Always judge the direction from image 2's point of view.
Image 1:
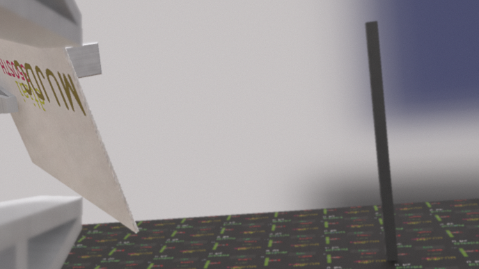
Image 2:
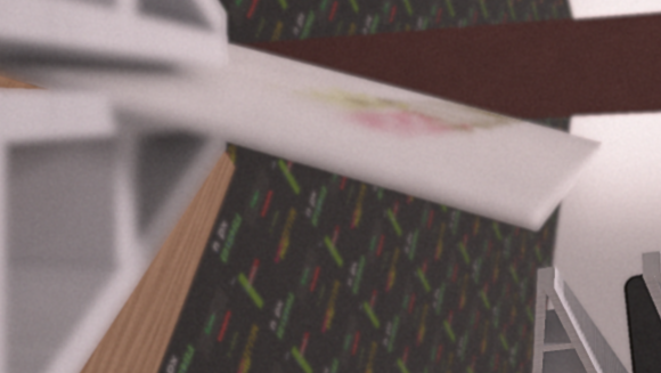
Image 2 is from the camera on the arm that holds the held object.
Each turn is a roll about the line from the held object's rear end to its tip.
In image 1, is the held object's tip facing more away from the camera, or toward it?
Toward

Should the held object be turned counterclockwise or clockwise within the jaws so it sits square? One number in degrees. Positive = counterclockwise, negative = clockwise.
15
